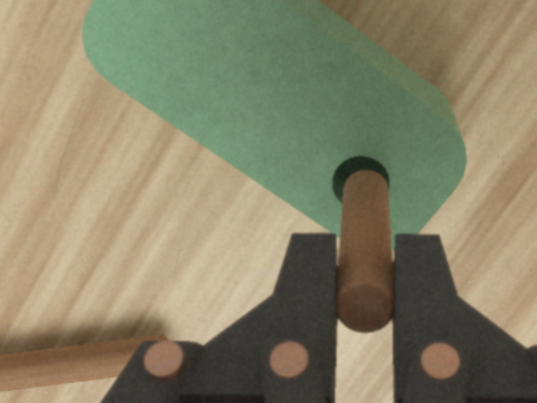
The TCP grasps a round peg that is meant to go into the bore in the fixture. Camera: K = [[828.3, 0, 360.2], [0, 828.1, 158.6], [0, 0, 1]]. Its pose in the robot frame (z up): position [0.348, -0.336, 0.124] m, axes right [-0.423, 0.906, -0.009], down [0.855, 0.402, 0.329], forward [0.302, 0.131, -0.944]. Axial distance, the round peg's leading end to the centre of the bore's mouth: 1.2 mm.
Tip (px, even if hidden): [365, 189]
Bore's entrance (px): [360, 183]
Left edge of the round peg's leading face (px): [346, 189]
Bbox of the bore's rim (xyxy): [331, 155, 390, 210]
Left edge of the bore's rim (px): [331, 183]
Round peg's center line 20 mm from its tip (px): [365, 236]
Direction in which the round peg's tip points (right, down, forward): [0.01, -0.33, 0.94]
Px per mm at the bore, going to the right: 5.5
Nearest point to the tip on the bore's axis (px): [360, 185]
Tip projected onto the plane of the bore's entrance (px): [365, 187]
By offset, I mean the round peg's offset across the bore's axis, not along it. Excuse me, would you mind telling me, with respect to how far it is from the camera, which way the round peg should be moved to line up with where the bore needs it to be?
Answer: Nearer the camera
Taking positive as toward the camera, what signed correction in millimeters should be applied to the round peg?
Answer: +0.8 mm
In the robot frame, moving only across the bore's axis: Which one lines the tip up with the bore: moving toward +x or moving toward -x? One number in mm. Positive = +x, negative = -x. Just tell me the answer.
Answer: -0.3
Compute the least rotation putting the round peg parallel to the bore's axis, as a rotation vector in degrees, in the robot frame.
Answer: [0, 0, 0]
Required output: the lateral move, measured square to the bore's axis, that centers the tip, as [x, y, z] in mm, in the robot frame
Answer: [-0.3, -1.2, 0.0]
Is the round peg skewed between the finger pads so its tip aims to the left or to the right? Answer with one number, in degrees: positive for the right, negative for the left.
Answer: 0
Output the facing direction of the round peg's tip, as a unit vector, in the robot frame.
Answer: [0.00, 0.00, -1.00]
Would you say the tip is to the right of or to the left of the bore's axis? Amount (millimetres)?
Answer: 0.9 mm right
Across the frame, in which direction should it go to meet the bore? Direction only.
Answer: left
